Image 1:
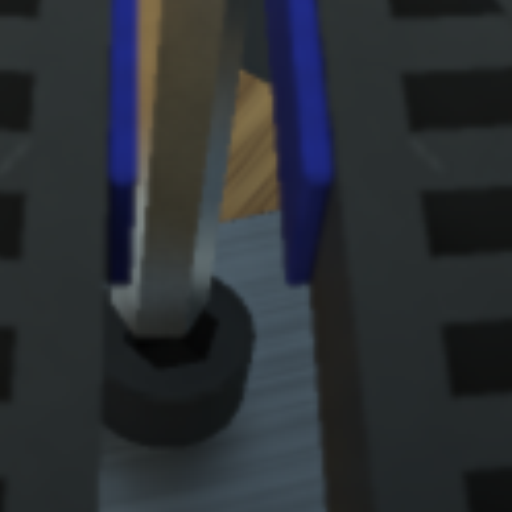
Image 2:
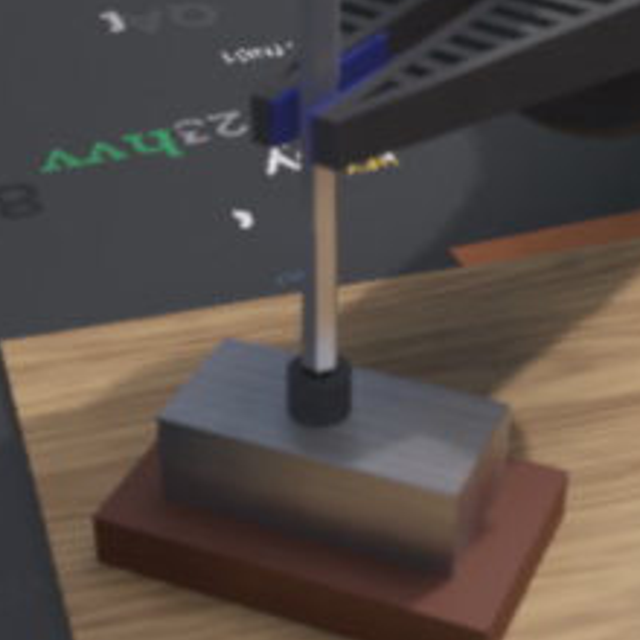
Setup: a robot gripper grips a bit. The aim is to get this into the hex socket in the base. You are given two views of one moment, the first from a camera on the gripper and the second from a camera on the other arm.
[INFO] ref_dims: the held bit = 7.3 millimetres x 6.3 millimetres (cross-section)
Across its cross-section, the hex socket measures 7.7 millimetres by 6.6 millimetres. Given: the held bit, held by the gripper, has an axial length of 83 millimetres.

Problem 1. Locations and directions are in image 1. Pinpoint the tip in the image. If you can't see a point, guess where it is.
(159, 305)
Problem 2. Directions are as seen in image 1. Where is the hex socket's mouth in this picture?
(171, 331)
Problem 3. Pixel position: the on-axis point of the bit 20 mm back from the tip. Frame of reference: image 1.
(172, 172)
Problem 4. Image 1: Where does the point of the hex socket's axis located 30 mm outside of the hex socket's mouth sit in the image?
(193, 125)
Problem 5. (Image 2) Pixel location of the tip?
(319, 362)
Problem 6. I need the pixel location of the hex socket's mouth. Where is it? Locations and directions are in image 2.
(319, 367)
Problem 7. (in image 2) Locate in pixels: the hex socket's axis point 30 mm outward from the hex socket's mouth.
(319, 233)
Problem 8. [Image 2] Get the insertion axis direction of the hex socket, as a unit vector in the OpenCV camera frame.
[0.04, 0.79, 0.61]
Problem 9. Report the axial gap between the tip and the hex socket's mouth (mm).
2
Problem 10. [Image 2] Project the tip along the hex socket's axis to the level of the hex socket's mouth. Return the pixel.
(319, 372)
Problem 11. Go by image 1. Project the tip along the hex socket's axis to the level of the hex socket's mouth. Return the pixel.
(157, 318)
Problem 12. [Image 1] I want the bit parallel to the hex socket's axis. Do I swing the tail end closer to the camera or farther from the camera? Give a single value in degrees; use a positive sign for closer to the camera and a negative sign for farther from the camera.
0.1
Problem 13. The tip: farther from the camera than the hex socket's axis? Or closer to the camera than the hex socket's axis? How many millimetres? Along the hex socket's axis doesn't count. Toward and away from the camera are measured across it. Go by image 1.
1 mm farther
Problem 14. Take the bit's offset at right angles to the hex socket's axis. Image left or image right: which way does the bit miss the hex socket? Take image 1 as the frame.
Image left
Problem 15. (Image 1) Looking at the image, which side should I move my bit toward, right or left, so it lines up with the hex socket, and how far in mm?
Right, 1 mm
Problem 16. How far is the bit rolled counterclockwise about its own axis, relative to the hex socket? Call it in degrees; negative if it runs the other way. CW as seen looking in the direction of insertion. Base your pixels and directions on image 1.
-14.5
